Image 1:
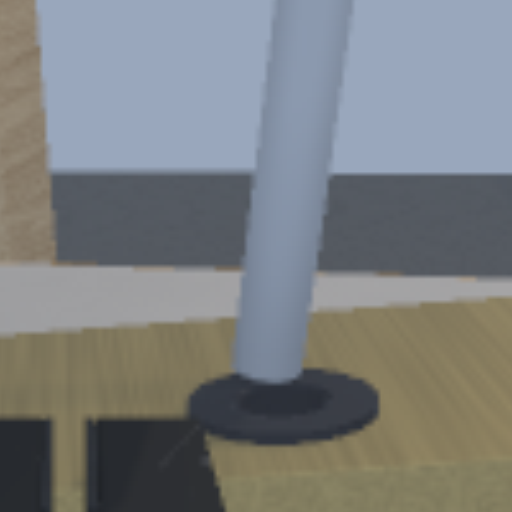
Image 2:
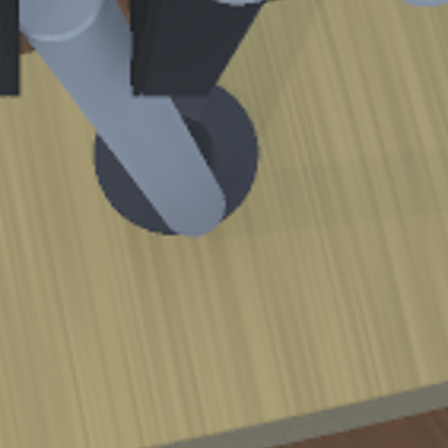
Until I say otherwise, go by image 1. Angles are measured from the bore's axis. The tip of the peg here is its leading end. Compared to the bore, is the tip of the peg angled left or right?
Left.

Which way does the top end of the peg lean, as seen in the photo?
Right

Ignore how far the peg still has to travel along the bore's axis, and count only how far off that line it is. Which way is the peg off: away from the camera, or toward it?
away

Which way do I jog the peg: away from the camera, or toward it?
toward

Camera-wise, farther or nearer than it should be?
Farther

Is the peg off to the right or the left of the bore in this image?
The left

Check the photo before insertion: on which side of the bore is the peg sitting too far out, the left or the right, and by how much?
The left, 2.0 mm

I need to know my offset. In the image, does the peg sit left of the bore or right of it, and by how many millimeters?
Left of it, 2.0 mm
